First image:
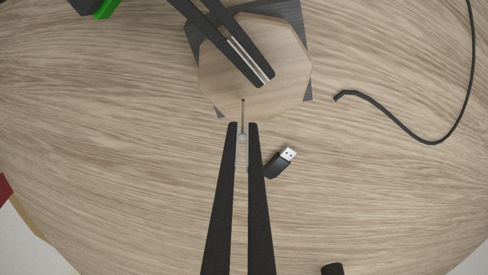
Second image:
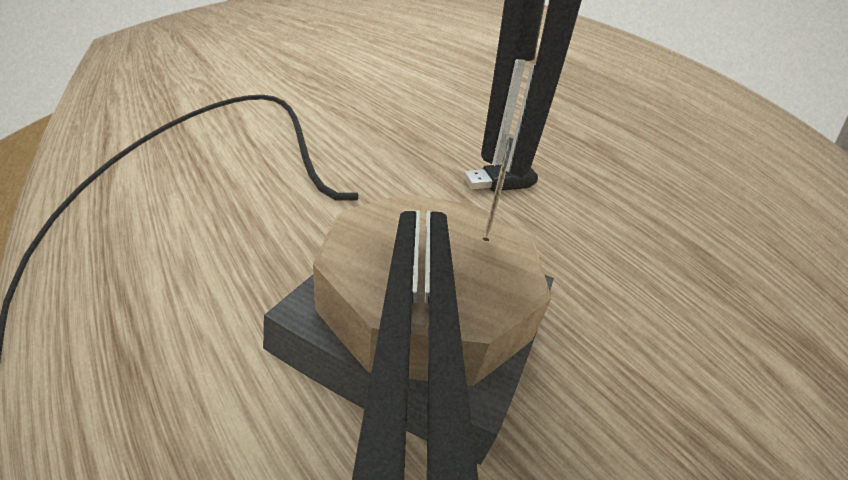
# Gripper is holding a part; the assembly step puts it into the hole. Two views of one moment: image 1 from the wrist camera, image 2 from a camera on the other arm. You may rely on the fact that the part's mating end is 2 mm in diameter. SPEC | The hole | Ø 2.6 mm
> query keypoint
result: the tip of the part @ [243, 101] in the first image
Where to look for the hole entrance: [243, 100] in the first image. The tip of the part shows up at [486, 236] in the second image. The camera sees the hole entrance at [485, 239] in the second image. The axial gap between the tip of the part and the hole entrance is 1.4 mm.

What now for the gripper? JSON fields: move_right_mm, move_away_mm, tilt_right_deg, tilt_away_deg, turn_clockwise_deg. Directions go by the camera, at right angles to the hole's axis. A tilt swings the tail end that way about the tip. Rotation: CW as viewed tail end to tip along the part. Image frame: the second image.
{"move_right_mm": 0.1, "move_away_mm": 0.2, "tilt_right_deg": 0, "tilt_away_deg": 0, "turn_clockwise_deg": 0}
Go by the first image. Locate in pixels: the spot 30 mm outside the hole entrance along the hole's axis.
[242, 126]
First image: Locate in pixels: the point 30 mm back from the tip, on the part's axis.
[242, 127]
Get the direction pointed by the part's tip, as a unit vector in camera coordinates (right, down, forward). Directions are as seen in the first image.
[0.01, -0.66, 0.75]
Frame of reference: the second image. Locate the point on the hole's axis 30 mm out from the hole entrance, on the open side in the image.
[505, 163]
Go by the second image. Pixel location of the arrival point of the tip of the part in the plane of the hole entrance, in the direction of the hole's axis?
[485, 239]
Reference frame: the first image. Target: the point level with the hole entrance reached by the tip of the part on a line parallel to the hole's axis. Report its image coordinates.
[243, 100]
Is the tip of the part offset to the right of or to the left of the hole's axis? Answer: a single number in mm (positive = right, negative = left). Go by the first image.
0.0
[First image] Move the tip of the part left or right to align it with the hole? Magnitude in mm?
0.0 mm
